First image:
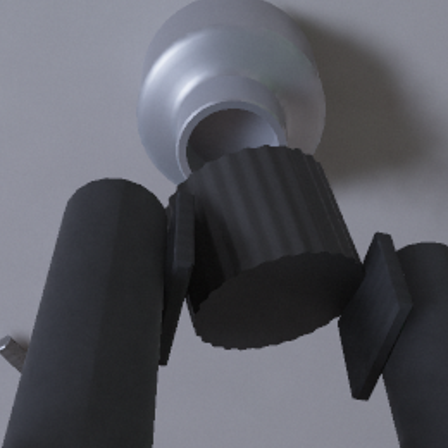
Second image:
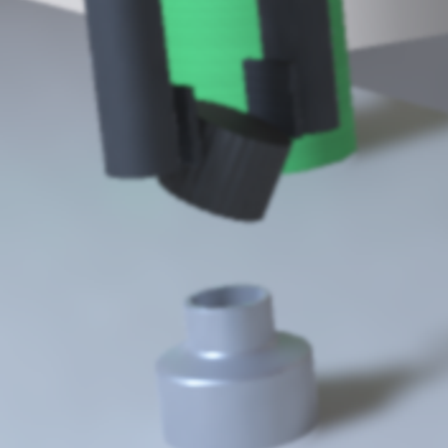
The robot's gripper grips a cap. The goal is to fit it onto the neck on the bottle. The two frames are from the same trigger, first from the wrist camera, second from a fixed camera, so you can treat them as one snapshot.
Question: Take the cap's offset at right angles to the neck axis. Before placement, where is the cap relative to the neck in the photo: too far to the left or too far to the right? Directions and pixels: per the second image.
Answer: It's too far to the left.
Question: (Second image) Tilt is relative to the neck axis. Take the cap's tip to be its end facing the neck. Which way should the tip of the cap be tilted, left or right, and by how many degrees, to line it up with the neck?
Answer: Right, 27 degrees
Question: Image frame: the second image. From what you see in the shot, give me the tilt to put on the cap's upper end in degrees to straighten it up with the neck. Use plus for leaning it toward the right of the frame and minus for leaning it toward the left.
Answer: -27°
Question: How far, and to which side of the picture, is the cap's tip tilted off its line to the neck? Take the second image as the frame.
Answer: 27° to the left
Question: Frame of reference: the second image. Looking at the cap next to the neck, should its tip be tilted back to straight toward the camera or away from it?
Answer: Its tip should be tilted back toward the camera.
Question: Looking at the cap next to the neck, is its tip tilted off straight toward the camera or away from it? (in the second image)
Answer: Its tip is tilted off away from the camera.
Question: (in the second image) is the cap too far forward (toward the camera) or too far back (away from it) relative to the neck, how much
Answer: too far back, 2.6 mm
